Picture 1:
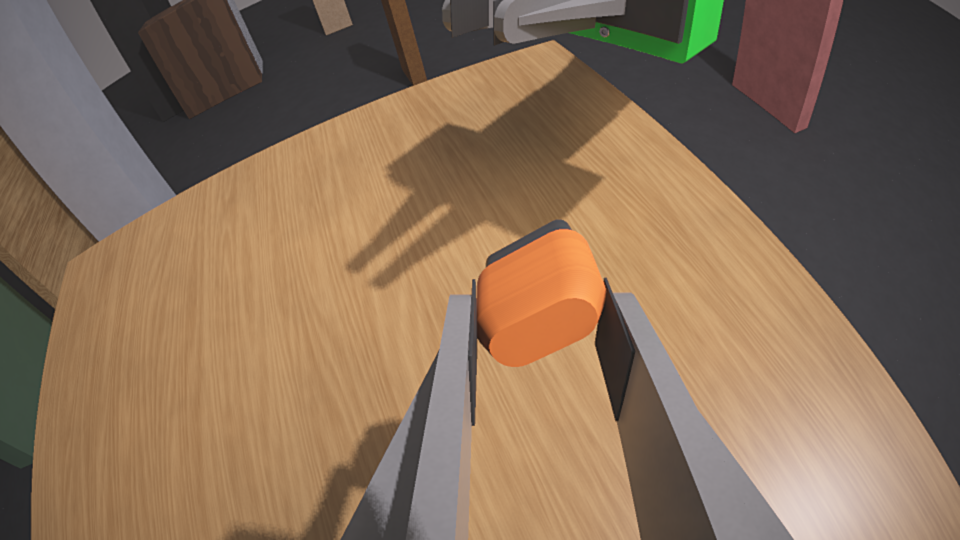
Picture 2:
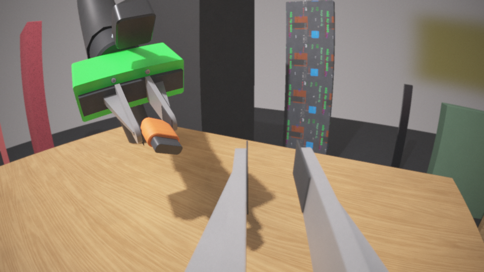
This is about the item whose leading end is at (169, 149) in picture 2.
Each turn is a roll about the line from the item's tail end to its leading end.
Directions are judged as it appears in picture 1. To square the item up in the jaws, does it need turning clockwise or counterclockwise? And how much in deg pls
Clockwise, 31.1 degrees
